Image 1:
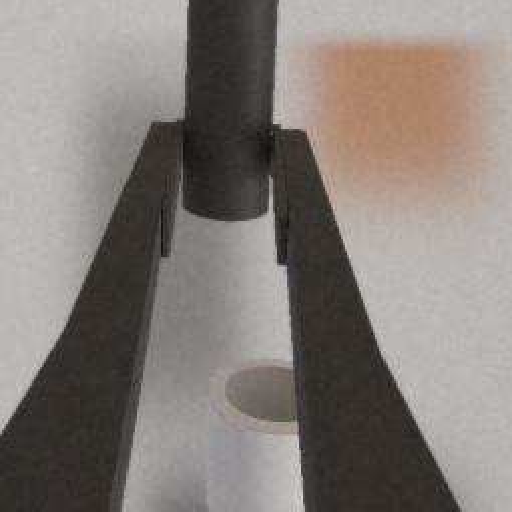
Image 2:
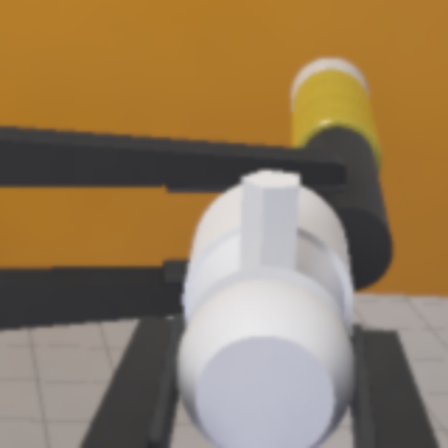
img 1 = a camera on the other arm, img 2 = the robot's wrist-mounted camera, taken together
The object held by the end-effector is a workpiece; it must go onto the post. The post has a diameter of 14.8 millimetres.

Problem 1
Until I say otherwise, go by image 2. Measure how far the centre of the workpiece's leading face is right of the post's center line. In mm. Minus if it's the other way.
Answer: -11.7

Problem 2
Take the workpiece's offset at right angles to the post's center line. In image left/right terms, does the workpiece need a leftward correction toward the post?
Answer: No

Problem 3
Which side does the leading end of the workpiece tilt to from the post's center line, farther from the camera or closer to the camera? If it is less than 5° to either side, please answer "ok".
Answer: ok

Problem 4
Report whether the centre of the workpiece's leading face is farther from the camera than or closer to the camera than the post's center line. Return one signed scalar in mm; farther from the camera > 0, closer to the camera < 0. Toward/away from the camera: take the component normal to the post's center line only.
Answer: -10.1

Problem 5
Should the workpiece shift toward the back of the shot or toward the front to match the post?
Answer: Toward the back

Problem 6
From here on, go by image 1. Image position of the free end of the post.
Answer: (224, 205)

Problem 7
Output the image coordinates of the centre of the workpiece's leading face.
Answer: (274, 392)

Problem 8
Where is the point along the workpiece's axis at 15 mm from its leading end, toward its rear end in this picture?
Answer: (272, 477)

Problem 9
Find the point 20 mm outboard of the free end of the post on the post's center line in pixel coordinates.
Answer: (220, 315)

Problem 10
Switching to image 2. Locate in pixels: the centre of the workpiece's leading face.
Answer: (269, 252)

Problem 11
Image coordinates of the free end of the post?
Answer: (347, 250)

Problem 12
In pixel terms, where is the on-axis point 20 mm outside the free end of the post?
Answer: (353, 298)

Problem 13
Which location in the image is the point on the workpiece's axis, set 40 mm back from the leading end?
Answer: (265, 372)

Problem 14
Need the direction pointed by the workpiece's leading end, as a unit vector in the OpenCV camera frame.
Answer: [0.10, -0.27, 0.96]

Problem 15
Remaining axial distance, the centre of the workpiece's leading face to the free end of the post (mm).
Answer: 26.2 mm

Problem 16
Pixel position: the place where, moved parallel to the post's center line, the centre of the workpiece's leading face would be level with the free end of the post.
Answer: (272, 193)

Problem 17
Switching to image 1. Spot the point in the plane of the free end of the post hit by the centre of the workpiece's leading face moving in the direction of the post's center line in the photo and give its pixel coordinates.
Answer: (282, 237)

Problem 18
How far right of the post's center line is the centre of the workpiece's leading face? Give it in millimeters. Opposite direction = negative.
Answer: +9.4

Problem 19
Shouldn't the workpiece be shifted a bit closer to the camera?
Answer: No

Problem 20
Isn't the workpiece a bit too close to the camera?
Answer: Yes
